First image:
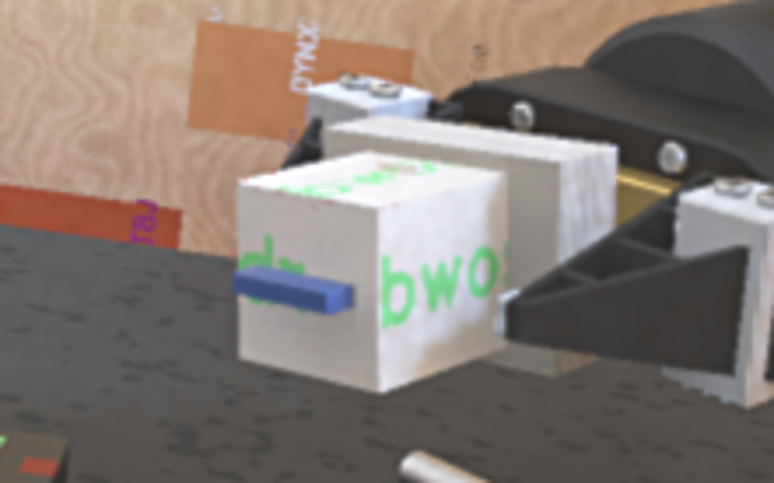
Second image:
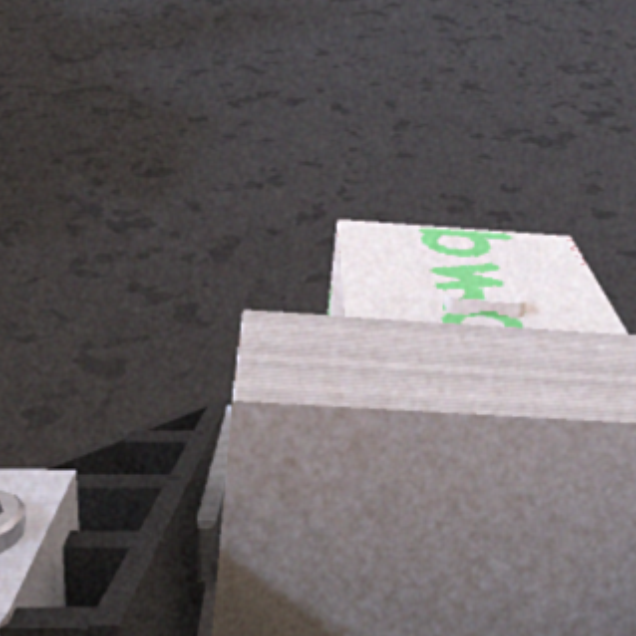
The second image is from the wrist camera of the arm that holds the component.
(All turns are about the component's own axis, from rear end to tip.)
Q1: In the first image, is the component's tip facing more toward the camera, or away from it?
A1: Toward
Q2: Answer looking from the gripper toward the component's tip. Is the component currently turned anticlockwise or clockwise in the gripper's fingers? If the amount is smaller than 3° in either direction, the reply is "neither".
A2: Clockwise
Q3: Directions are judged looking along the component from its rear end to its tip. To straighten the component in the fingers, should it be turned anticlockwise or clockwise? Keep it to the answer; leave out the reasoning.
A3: Anticlockwise
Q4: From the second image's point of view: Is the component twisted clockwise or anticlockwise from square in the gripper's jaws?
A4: Clockwise
